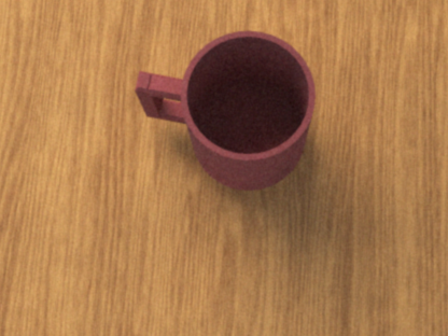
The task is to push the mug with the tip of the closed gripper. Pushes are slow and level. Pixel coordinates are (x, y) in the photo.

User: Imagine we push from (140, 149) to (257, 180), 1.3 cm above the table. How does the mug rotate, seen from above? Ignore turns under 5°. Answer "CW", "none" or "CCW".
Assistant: CCW
